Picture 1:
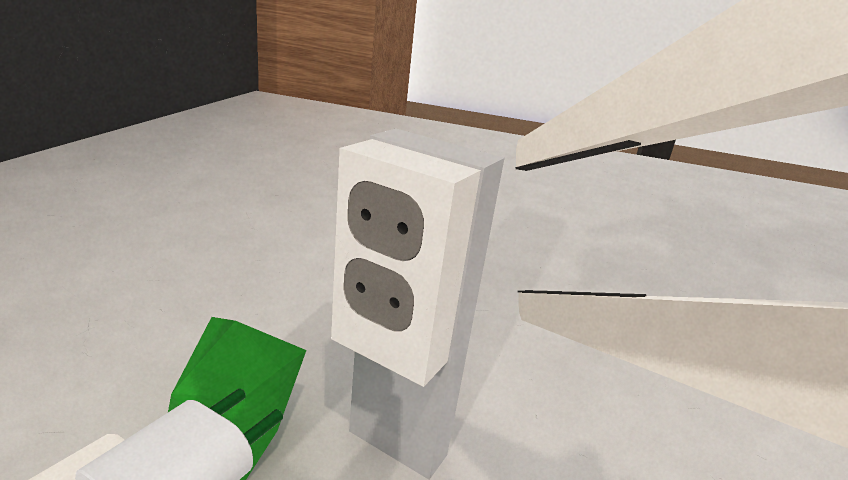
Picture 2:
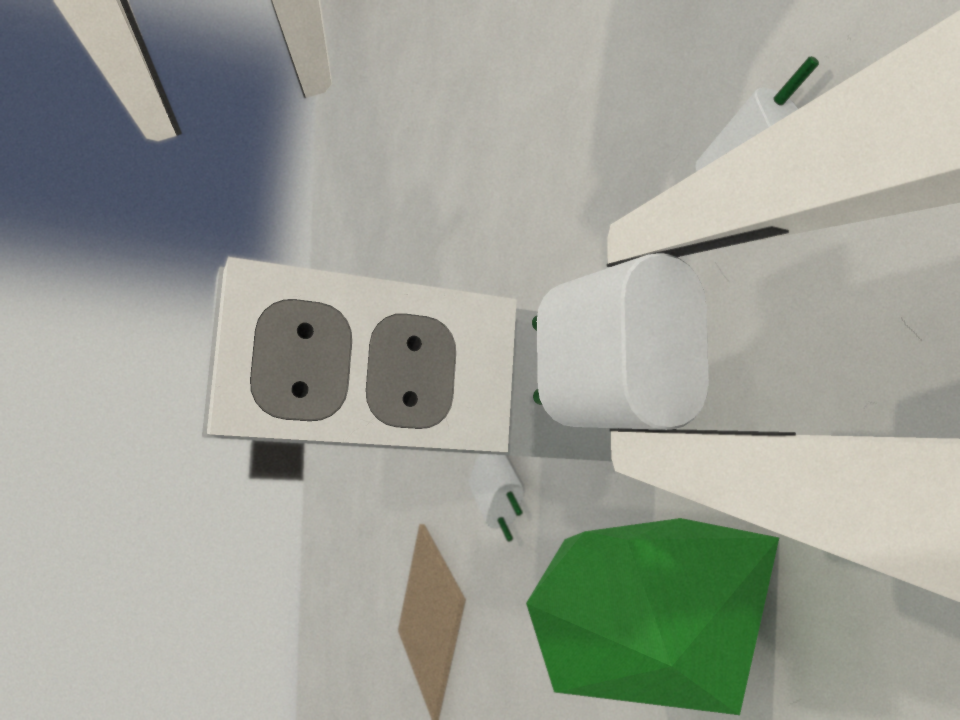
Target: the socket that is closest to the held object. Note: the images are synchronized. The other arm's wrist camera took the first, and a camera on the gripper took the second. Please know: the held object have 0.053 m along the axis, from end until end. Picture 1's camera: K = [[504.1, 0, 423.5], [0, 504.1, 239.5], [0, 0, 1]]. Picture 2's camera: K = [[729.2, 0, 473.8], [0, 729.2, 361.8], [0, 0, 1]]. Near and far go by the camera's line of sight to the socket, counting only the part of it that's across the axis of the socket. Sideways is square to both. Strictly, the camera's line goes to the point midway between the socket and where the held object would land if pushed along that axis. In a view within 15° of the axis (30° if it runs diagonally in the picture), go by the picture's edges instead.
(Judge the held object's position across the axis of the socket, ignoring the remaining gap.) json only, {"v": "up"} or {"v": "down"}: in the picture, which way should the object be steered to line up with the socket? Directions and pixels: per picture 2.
{"v": "up"}

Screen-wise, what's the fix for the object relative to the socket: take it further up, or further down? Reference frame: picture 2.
Take it further up on the screen.

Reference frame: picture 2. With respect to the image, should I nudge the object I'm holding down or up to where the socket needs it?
up

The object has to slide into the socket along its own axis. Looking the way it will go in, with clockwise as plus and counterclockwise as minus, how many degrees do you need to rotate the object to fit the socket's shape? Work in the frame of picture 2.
+5°

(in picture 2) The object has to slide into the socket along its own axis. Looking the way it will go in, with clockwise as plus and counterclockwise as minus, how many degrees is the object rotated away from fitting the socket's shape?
-5°

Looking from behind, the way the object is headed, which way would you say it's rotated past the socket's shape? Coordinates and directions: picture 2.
Counterclockwise.

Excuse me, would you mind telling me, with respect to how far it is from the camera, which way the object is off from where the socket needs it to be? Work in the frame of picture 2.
Too far from the camera
